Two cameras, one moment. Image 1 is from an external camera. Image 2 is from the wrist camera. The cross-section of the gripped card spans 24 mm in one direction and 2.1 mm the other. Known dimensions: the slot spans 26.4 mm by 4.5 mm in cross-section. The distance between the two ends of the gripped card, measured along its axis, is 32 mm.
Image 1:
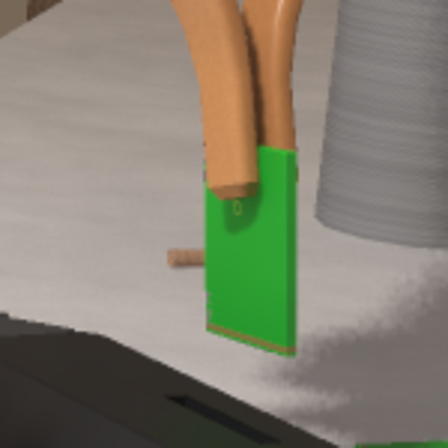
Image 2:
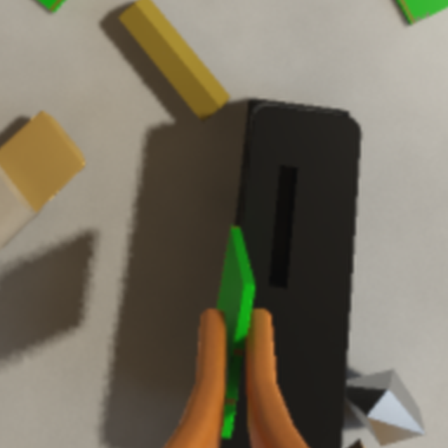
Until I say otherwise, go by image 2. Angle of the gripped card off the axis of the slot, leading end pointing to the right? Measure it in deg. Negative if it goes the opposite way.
-4

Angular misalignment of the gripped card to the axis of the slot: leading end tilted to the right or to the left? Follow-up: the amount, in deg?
Left, 4 degrees

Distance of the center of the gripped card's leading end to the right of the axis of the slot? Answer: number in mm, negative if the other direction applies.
-13.9

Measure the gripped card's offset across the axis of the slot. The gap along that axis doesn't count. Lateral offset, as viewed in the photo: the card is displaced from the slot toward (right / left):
Left

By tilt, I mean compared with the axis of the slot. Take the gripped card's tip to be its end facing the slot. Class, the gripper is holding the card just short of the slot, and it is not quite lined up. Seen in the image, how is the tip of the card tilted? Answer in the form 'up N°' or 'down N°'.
up 6°

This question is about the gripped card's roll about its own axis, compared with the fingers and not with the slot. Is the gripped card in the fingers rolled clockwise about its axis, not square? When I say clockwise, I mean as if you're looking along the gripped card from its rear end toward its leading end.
Yes

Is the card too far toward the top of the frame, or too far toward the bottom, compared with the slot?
Too far toward the bottom

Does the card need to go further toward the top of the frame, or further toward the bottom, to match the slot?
Further toward the top

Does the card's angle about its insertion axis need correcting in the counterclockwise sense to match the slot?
Yes.

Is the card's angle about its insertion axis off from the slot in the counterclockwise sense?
No.
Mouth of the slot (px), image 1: [222, 418]
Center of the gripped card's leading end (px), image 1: [250, 343]
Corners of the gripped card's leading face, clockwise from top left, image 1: [205, 331], [216, 330], [297, 356], [286, 358]
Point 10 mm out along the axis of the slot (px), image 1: [229, 356]
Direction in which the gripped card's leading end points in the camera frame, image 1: [0.03, 0.97, 0.25]
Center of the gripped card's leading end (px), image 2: [225, 283]
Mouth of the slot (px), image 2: [283, 225]
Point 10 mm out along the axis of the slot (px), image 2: [287, 235]
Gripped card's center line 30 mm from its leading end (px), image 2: [236, 353]
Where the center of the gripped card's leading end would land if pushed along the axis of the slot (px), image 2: [225, 272]
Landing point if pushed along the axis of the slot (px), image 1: [244, 393]

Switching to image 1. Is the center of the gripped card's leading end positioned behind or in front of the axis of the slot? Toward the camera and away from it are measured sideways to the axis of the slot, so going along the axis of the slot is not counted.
Behind

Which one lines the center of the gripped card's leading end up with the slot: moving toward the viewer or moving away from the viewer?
Toward
